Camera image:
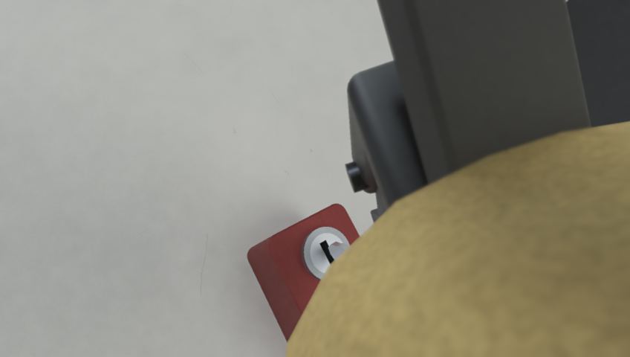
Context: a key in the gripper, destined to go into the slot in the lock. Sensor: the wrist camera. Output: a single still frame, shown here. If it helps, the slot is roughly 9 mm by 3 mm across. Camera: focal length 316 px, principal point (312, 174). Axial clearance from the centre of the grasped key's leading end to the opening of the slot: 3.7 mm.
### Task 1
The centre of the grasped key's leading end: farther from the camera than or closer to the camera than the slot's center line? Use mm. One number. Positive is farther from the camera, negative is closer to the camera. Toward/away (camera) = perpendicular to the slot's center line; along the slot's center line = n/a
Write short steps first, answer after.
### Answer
Leading end at (331, 249), slot at (328, 253)
Gap along the axis ≈ 3.7 mm
Pushed straight in, it lands at (327, 250)
Its miss has a component of 0.6 px closer to the camera
Scale that way ≈ 2.49 px/mm
Offset = 0.6 / 2.49 = 0.2 mm
=> -0.2

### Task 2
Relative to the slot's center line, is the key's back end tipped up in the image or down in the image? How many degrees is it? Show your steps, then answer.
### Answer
Leading end at (331, 249)
10 mm back along its center line: (347, 255)
If it were straight, that would be at (345, 245)
The difference has a component of 10.2 px down in the image
At about 3.23 px/mm, that's 10.2 / 3.23 = 3.2 mm
Its back end leans asin(3.2 / 10) = 19° that way, so its leading end points up in the image
=> 19° down

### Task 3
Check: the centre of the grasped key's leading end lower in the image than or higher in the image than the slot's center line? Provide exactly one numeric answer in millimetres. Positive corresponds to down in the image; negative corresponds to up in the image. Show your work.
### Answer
Leading end at (331, 249), slot at (328, 253)
Gap along the axis ≈ 3.7 mm
Pushed straight in, it lands at (327, 250)
Its miss has a component of 2.6 px up in the image
Scale that way ≈ 2.88 px/mm
Offset = 2.6 / 2.88 = 0.9 mm
=> -0.9

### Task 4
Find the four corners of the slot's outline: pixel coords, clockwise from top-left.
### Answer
(319, 243), (325, 239), (337, 262), (331, 266)

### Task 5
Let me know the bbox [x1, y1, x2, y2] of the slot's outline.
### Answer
[319, 239, 337, 266]

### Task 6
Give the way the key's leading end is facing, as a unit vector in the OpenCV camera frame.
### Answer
[-0.43, 0.01, 0.90]
